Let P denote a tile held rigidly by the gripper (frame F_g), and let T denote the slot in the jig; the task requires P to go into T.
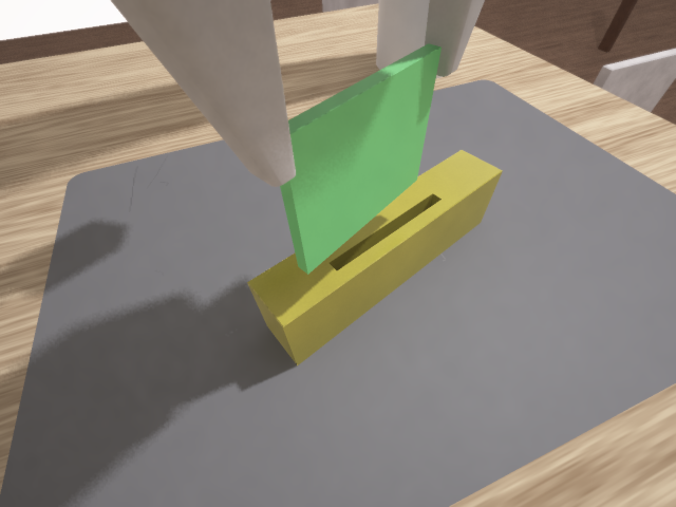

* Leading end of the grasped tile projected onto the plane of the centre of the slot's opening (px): (363, 249)
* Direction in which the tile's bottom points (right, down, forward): [0.03, 0.62, 0.78]

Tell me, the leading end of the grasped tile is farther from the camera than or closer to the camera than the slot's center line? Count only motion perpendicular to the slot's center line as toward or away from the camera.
Closer

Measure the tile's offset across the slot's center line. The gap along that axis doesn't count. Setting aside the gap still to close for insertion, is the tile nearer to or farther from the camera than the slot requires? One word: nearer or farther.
nearer
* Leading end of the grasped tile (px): (364, 219)
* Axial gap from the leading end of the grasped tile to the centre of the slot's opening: 17 mm

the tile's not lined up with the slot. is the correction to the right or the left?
to the right

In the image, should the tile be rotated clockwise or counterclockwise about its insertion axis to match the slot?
clockwise

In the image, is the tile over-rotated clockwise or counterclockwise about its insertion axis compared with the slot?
counterclockwise
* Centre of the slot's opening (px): (389, 228)
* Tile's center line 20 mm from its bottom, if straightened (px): (365, 173)
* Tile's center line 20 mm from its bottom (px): (365, 173)
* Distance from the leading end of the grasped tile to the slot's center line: 16 mm
